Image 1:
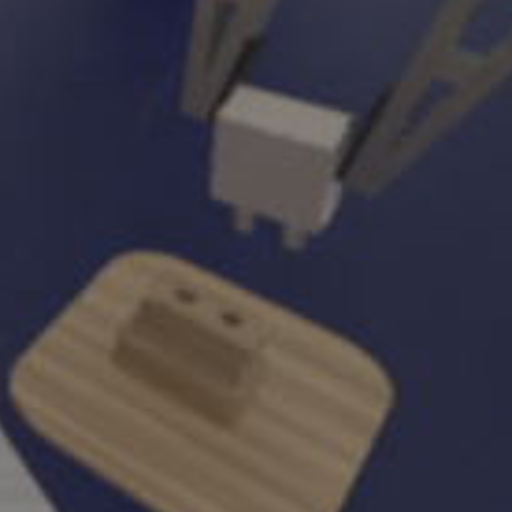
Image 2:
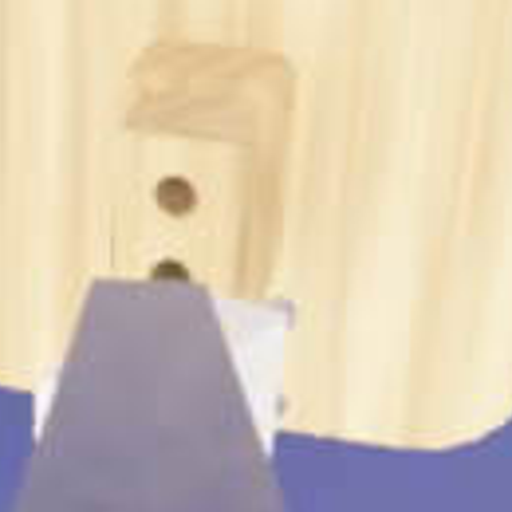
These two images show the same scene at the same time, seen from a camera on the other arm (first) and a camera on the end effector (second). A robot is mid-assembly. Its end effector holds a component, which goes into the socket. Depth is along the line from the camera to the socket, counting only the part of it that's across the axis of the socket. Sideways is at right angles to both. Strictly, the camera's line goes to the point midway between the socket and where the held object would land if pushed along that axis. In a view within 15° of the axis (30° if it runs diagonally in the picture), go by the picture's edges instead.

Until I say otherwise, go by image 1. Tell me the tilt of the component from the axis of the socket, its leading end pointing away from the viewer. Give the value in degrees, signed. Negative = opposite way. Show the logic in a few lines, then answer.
If it were straight, the component would be seen about 56° from end-on
It's seen about 41° from end-on
Its tail end leans 56 - 41 = 15° toward the viewer, so its leading end points away from the viewer
Answer: 15
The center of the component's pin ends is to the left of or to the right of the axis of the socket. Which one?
Right
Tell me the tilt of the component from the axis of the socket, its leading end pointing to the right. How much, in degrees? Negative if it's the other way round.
8
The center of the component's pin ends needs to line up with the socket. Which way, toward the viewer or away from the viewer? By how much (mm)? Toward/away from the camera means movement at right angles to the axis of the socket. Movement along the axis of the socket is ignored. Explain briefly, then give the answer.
Image 1: leading end at (268, 233), socket at (207, 306)
Image 2: leading end at (275, 358), socket at (172, 240)
Let g be the gap along the axis, d the offset away from image 1's camera, and s the offset to the right in image 1
s ≈ 4.7 mm
In image 1 it looks 16.7 mm out along the axis: 0.78 g + 0.62 d - 0.01 s = 16.7
In image 2 it looks 11.8 mm across the axis (right is positive): 0.88 d + 0.47 s = 11.8
Solving: g = 12.8 mm, d = 10.9 mm
Answer: 10.9 mm toward
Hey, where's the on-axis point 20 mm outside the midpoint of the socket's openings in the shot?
(238, 223)
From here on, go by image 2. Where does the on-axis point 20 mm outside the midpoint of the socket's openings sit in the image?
(120, 346)
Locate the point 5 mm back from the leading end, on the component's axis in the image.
(248, 379)
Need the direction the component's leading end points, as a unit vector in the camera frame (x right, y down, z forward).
[0.47, -0.32, 0.82]
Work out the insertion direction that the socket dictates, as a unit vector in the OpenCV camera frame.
[0.21, -0.47, 0.86]
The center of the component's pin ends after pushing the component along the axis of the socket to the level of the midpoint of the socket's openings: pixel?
(297, 289)
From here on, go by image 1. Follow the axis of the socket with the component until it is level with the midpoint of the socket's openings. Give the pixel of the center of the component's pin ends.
(248, 284)
